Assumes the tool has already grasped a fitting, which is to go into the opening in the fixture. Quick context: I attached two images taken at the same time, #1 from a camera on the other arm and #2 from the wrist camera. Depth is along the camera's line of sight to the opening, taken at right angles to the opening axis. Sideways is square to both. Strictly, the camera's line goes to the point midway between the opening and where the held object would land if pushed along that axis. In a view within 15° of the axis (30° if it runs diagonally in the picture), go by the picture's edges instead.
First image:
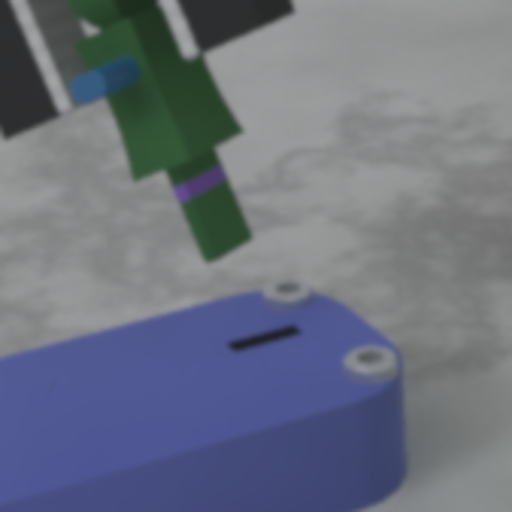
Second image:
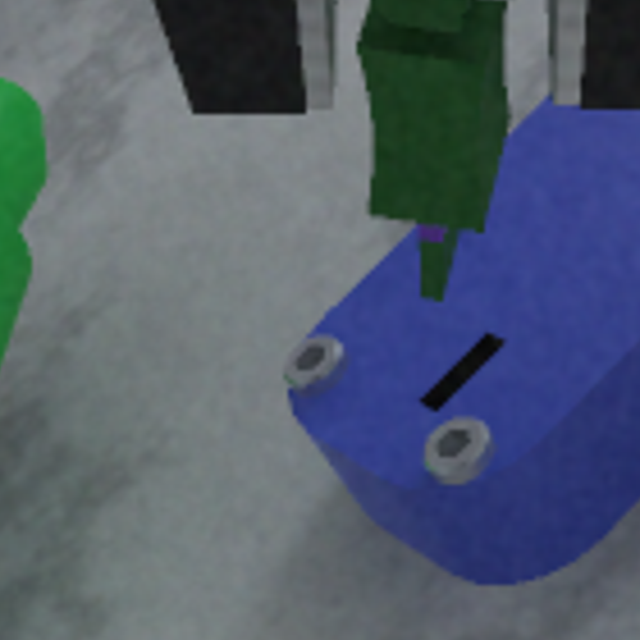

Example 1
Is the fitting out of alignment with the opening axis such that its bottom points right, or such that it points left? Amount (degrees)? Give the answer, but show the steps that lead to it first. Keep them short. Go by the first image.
Bottom at x=230, y=251
30 mm back along its center line: x=129, y=17
If it were straight, that would be at x=209, y=8
The difference has a component of 82.5 px left
At about 8.7 px/mm, that's 82.5 / 8.7 = 9.5 mm
Its upper end leans asin(9.5 / 30) = 18° that way, so its bottom points right
Final answer: right, 18°
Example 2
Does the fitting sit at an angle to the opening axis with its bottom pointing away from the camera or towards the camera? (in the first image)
towards
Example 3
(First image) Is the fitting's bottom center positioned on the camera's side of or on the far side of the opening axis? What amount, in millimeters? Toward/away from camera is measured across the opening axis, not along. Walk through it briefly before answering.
The first image: bottom at x=230, y=251, opening at x=264, y=338
The second image: bottom at x=441, y=263, opening at x=462, y=371
Let g be the gap along the axis, d the offset away from the first image's camera, and s the offset to the right in the first image
s ≈ -3.3 mm
In the first image it looks 10.5 mm out along the axis: 0.89 g + 0.46 d = 10.5
In the second image it looks 8.6 mm out along the axis: 0.76 g - 0.65 d + 0.03 s = 8.6
Solving: g = 11.7 mm, d = 0.3 mm
Final answer: far side, 0.3 mm
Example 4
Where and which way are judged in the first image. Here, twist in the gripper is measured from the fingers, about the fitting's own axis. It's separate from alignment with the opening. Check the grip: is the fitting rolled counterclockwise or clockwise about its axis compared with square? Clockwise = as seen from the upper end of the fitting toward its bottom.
clockwise
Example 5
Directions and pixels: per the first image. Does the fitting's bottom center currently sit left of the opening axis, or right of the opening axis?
left
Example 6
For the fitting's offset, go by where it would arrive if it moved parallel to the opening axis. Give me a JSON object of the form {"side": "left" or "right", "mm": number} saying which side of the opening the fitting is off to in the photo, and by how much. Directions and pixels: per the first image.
{"side": "left", "mm": 3.3}
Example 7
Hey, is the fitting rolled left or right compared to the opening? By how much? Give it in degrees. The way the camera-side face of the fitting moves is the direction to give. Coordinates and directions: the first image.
right, 35°
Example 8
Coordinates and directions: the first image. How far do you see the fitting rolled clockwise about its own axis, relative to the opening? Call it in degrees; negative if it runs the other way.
-35
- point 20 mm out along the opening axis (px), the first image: x=252, y=185
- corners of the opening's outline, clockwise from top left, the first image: x=225, y=343, x=293, y=324, x=304, y=333, x=235, y=352
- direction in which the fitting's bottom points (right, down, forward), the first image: [0.40, 0.91, 0.07]
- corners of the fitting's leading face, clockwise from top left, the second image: x=440, y=226, x=461, y=229, x=443, y=301, x=422, y=298
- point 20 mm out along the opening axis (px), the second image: x=363, y=211
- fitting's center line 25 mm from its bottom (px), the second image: x=438, y=45
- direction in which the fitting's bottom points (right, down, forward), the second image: [0.01, 0.50, 0.86]
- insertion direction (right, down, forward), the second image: [0.41, 0.59, 0.69]
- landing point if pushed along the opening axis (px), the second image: x=495, y=354
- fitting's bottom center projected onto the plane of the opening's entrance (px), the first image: x=237, y=339
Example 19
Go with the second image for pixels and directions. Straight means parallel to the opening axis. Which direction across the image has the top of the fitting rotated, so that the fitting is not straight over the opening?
Right
